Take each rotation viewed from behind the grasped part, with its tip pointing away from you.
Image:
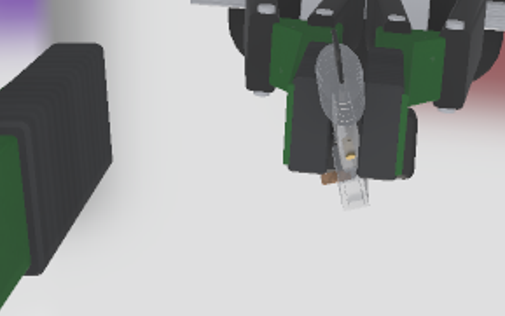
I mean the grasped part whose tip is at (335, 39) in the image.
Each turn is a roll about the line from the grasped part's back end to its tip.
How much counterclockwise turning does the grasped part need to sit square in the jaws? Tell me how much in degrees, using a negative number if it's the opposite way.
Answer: +17
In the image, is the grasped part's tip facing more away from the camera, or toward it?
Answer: Toward
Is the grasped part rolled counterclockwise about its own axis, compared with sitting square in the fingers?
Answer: No
